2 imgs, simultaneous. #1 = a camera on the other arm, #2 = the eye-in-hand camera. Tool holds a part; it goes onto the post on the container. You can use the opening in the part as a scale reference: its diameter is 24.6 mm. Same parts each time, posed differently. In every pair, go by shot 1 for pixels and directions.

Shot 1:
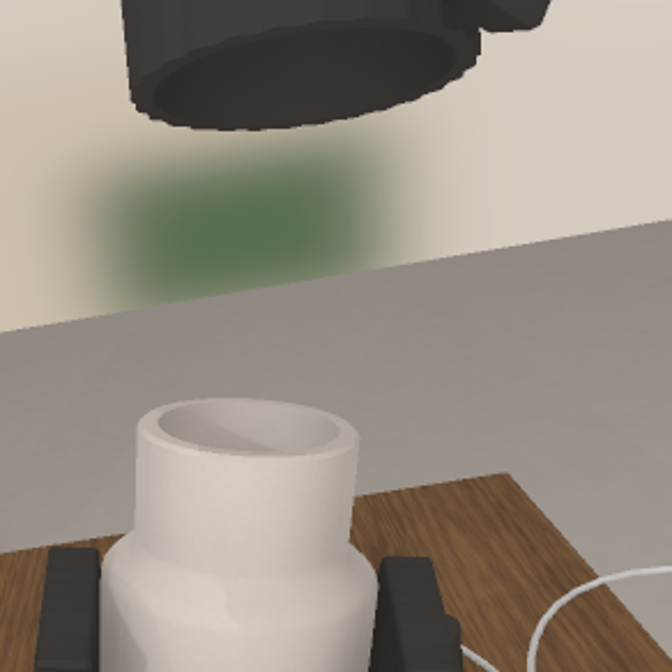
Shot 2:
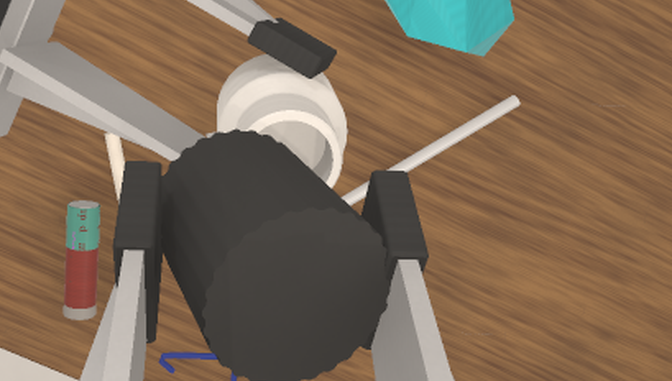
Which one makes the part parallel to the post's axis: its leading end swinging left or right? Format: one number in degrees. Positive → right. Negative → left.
-9
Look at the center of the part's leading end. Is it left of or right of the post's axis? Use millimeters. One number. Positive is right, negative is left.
3
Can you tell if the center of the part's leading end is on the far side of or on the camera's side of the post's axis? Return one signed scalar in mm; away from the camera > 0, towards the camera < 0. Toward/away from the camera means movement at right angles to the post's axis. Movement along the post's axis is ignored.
-14
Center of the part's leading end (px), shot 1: [302, 83]
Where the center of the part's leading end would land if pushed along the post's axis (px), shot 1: [273, 467]

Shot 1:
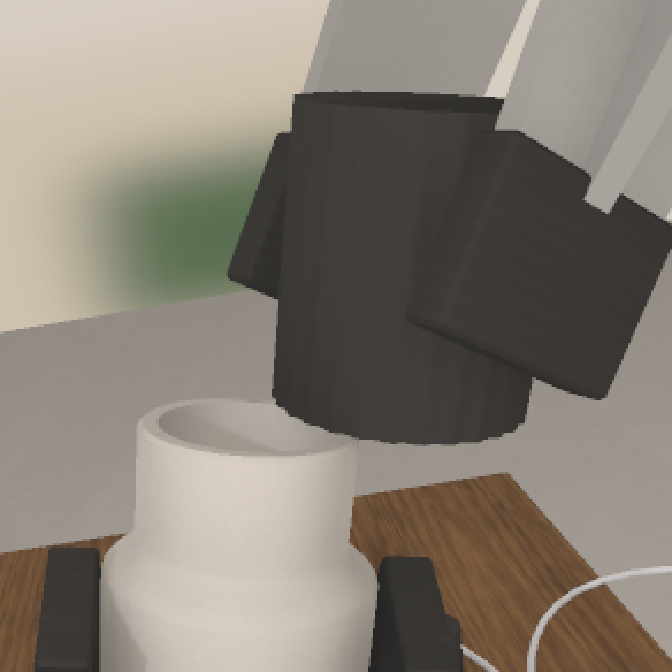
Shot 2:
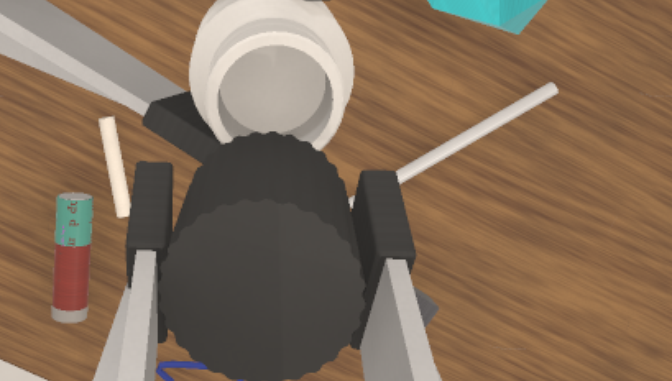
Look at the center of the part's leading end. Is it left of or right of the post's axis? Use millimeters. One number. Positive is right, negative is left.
16
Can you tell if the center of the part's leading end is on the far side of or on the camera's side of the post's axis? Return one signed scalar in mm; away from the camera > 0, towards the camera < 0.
11
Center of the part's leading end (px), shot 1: [396, 400]
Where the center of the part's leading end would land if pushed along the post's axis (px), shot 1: [395, 410]

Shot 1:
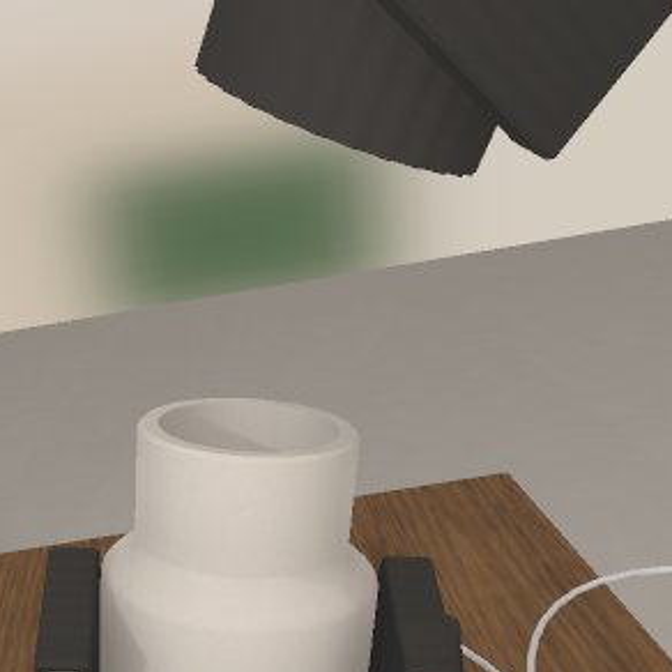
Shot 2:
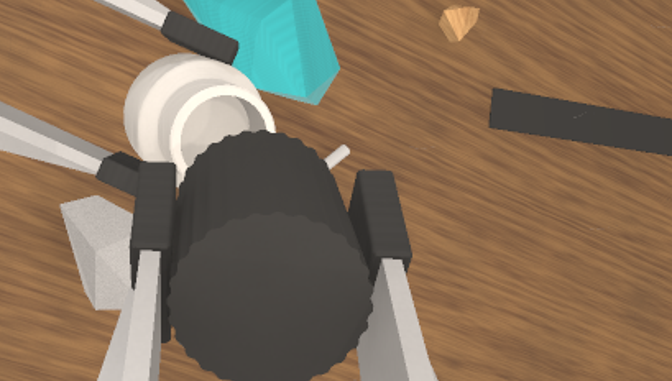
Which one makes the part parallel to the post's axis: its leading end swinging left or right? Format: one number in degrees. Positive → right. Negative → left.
17
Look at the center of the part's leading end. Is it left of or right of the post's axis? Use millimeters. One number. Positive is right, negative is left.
6
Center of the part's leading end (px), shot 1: [336, 116]
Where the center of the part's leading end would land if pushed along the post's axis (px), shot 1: [309, 428]

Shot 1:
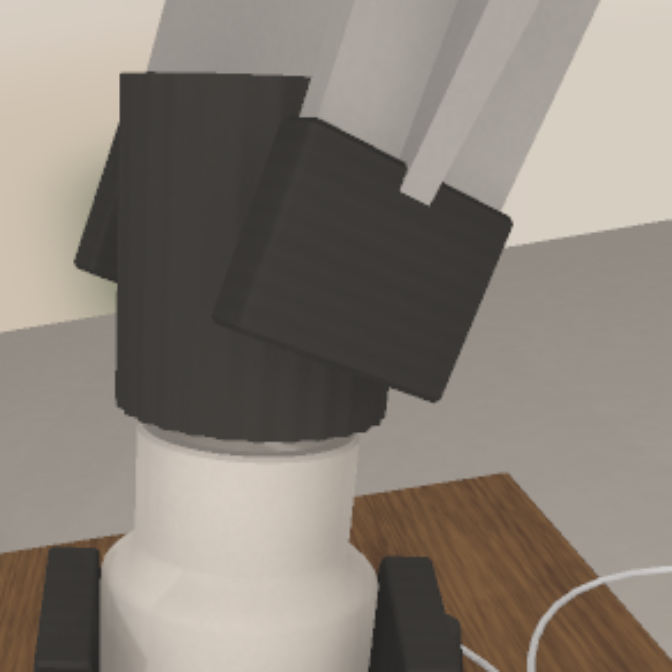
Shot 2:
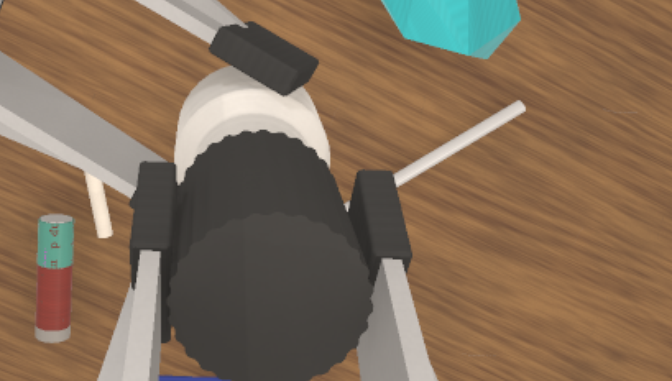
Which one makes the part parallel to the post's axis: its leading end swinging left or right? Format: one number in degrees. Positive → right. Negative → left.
0
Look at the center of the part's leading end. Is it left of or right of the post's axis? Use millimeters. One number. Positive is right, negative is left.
0
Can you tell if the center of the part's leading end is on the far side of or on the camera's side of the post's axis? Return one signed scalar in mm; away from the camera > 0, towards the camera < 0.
0
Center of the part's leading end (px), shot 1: [249, 404]
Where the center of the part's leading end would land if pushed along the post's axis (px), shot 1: [248, 424]
